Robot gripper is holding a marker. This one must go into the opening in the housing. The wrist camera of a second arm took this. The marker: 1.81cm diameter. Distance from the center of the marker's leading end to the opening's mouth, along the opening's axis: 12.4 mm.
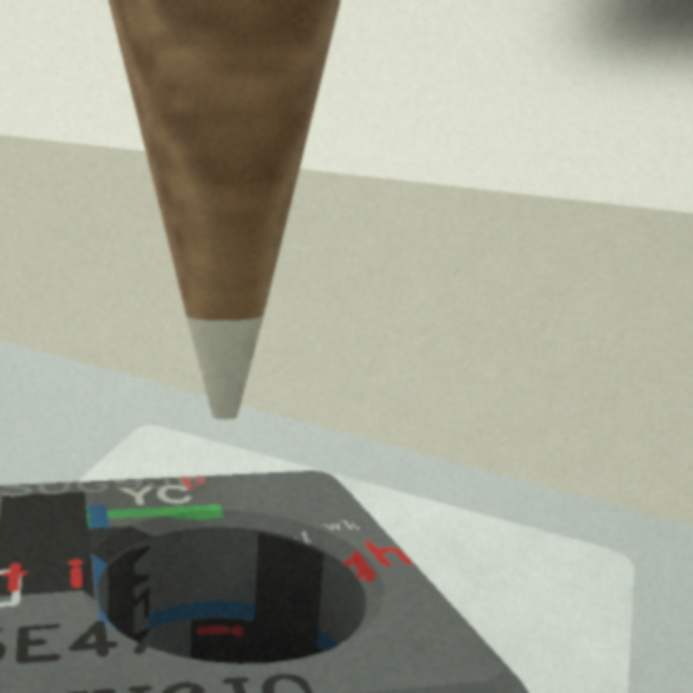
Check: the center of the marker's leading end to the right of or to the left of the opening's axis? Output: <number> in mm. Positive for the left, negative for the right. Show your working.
Leading end at (224, 416), opening at (230, 573)
Gap along the axis ≈ 12.4 mm
Pushed straight in, it lands at (219, 571)
Its miss has a component of 11.1 px to the left
Scale that way ≈ 13.19 px/mm
Offset = 11.1 / 13.19 = 0.8 mm
=> 0.8

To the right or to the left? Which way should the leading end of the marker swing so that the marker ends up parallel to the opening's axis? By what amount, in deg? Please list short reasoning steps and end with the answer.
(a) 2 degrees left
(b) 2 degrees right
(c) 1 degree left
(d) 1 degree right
Leading end at (224, 416)
20 mm back along its center line: (224, 120)
If it were straight, that would be at (234, 119)
The difference has a component of 10.3 px to the left
At about 15.5 px/mm, that's 10.3 / 15.5 = 0.7 mm
Its tail end leans asin(0.7 / 20) = 2° that way, so its leading end points to the right
=> a

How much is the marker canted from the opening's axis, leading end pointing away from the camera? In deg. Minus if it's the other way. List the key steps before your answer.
If it were straight, the marker would be seen about 72° from end-on
It's seen about 74° from end-on
Its tail end leans 74 - 72 = 2° further from the camera, so its leading end points nearer to the camera
=> -2

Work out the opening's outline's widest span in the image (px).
272

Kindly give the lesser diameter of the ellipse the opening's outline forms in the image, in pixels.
136

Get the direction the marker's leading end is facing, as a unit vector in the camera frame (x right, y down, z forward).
[0.02, 0.97, 0.25]
